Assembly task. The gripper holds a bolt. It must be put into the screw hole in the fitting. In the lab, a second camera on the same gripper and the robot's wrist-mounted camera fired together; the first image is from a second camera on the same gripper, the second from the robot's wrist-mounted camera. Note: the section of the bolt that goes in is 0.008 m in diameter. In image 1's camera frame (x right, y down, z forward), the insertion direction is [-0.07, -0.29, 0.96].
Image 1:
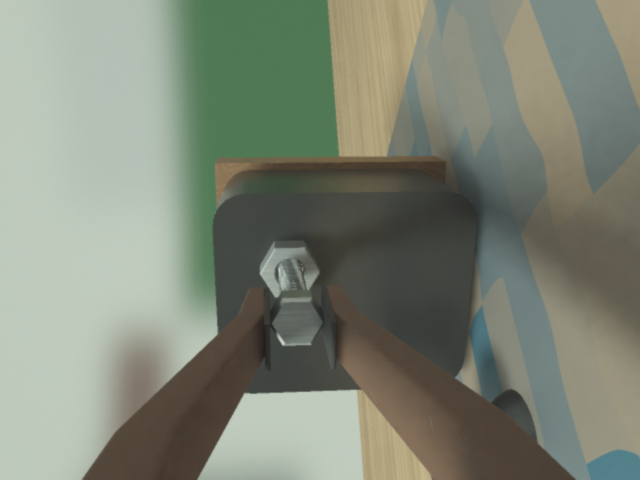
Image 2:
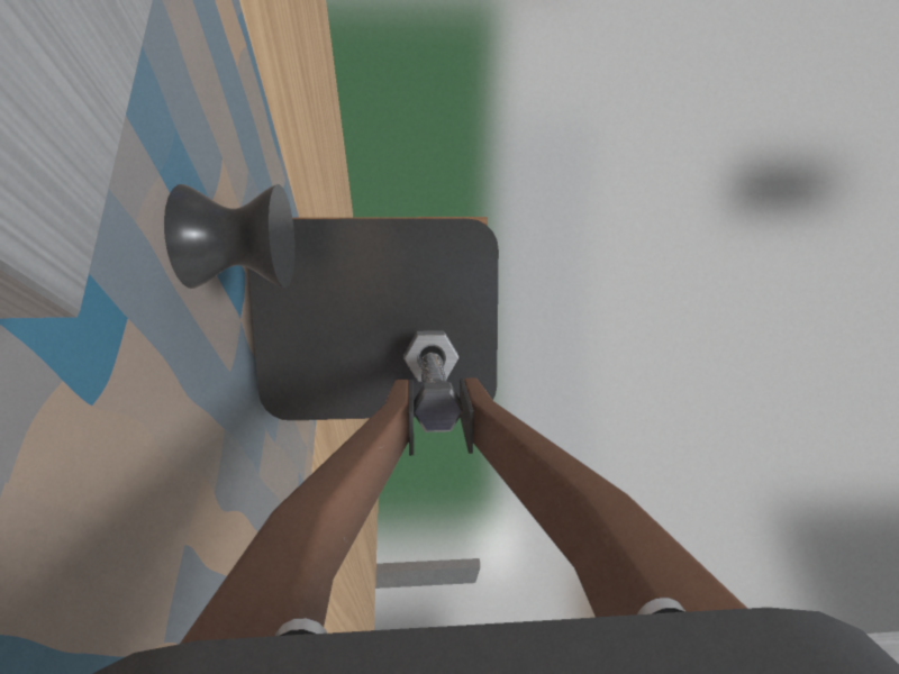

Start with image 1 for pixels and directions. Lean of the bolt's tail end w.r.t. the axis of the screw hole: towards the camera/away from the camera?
Towards

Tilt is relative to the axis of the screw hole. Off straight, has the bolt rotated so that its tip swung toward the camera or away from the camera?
Away from the camera

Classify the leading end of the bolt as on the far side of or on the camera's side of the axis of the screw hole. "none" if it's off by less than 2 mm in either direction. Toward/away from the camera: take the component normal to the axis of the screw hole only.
none

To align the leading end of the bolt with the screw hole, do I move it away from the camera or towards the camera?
Away
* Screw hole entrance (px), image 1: (290, 273)
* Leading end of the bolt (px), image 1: (290, 269)
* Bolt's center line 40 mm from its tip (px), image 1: (296, 313)
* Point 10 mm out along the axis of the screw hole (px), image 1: (291, 284)
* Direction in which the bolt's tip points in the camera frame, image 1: [-0.07, -0.24, 0.97]
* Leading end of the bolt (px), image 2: (431, 363)
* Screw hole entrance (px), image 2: (431, 358)
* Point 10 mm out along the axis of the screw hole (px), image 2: (432, 365)
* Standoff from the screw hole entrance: 0 mm
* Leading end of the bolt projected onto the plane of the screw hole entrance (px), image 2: (431, 362)
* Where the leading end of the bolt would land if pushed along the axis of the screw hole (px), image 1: (290, 268)
